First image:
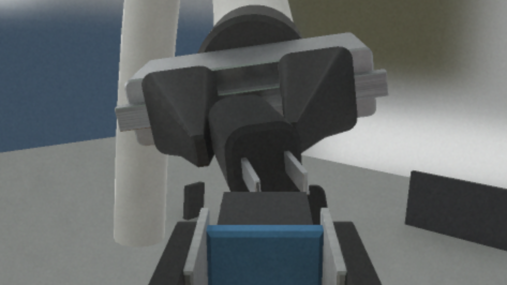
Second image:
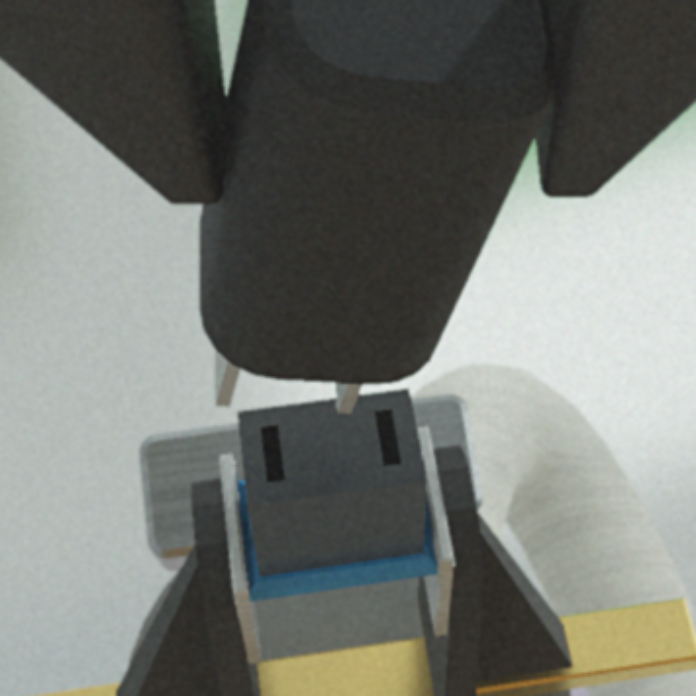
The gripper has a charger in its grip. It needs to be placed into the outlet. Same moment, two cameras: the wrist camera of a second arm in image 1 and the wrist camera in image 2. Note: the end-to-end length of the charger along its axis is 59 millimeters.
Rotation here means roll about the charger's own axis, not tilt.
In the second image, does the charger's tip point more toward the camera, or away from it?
Away

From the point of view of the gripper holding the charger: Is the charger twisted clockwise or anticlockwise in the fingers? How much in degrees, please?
3° anticlockwise

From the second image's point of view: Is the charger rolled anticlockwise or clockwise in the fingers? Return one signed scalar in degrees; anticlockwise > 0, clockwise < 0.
+3
